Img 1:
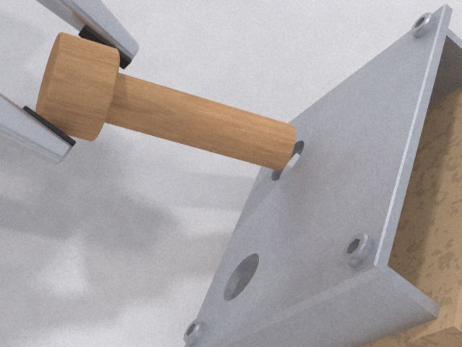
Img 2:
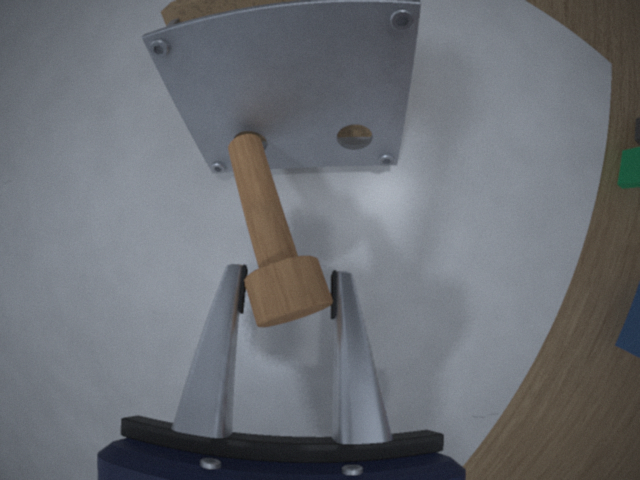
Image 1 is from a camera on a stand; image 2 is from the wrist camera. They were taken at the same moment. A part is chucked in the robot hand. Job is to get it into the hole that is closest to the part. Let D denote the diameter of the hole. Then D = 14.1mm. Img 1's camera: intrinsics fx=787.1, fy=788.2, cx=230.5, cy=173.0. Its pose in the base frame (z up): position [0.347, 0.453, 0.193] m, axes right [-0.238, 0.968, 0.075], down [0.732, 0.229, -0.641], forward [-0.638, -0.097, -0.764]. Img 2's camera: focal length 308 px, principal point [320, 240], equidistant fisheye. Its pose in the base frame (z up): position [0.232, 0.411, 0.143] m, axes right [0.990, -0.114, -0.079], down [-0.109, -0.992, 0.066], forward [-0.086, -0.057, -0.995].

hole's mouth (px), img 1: [287, 160]
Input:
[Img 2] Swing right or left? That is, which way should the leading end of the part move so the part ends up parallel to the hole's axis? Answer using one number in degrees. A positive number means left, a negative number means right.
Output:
-21
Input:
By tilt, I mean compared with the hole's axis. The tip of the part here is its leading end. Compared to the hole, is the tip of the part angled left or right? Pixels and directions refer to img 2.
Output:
Left.
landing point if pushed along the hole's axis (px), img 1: [293, 154]
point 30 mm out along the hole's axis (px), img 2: [237, 205]
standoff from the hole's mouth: 4 mm
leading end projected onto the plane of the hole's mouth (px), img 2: [246, 139]
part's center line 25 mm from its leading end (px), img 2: [259, 199]
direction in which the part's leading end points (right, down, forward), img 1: [0.91, 0.24, 0.33]
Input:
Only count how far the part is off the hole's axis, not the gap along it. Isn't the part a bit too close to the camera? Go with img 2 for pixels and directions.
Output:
Yes
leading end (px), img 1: [284, 147]
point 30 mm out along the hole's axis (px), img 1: [204, 96]
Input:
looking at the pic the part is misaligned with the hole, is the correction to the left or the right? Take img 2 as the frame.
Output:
to the right
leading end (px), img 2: [244, 145]
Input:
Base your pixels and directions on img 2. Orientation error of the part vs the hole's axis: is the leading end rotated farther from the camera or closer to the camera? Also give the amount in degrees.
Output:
0 degrees
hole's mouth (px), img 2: [250, 143]
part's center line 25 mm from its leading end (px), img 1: [201, 123]
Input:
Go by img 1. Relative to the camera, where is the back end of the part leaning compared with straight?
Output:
Toward the camera
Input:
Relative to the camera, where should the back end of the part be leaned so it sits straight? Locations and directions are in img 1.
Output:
Away from the camera
